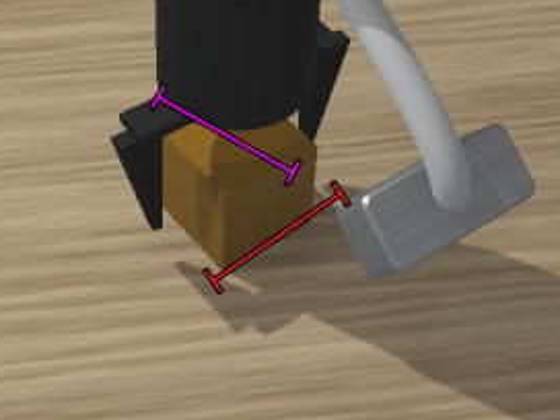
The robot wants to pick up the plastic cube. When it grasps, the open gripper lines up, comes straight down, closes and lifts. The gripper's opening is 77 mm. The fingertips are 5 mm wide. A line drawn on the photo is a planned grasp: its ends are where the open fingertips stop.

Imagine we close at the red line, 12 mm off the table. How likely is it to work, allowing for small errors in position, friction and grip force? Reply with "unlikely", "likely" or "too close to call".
unlikely
